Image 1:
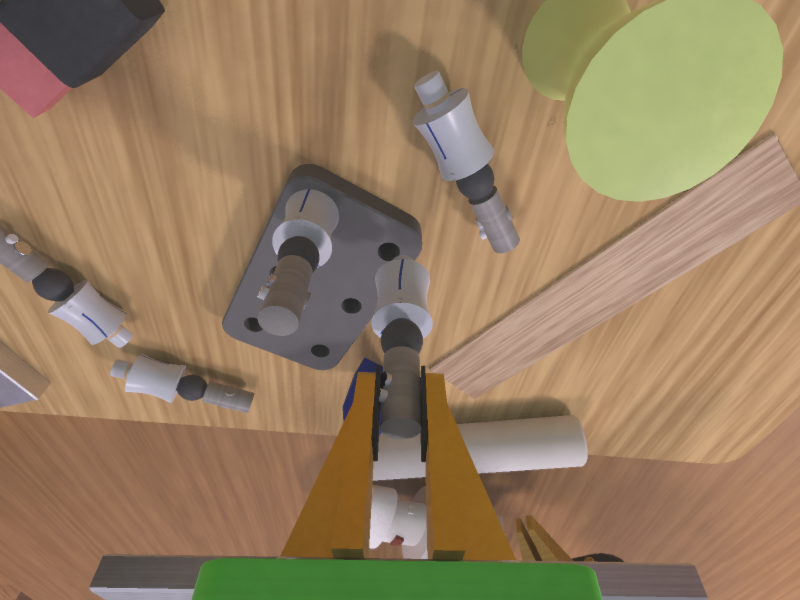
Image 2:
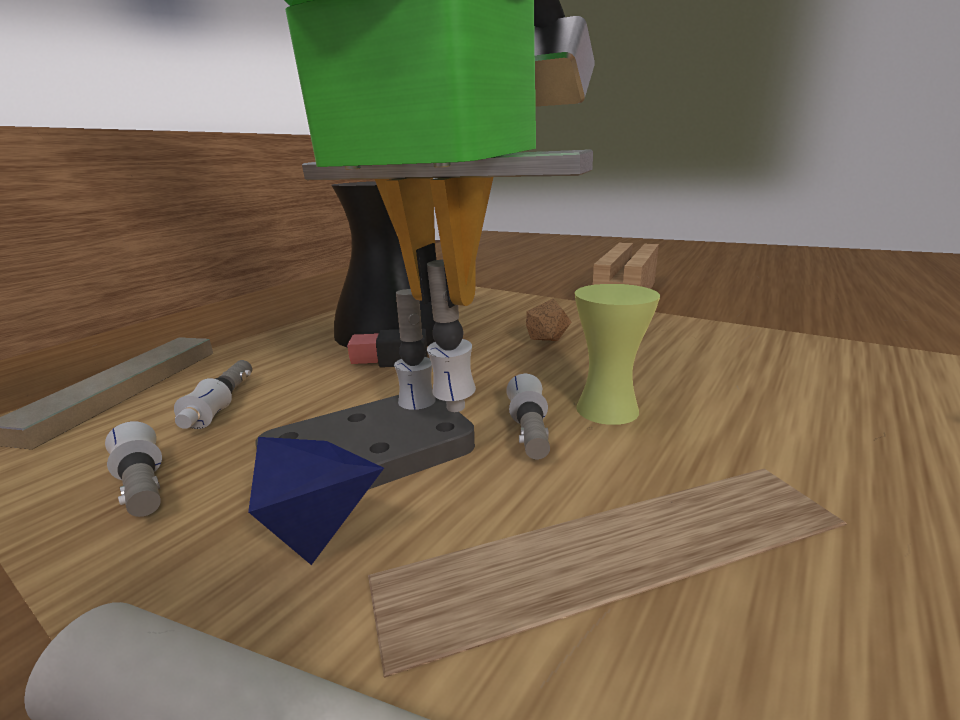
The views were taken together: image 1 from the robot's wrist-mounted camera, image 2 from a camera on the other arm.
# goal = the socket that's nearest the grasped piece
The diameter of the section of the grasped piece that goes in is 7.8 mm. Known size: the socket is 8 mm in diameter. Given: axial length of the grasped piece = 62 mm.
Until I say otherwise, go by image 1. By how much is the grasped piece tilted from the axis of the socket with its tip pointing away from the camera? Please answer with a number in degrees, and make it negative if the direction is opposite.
-4.4
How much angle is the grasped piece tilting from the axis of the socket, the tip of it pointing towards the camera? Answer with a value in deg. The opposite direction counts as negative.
+4.4
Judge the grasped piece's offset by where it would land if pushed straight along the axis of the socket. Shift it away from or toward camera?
Away
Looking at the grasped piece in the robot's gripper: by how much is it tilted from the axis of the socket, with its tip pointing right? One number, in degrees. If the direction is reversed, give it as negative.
+0.1
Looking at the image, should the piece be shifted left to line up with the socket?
Yes
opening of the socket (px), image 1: (388, 251)
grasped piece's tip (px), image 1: (402, 263)
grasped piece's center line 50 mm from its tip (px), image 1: (401, 387)
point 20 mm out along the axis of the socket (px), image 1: (387, 286)
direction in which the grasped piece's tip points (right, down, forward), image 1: [0.01, -0.70, 0.72]
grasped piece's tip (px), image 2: (456, 407)
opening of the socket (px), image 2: (445, 426)
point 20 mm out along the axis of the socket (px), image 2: (442, 384)
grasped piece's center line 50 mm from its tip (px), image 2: (443, 293)
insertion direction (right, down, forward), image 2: [0.03, 0.92, 0.38]
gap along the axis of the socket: 10 mm
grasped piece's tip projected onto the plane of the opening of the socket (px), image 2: (457, 427)
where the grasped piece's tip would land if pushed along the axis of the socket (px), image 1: (402, 247)
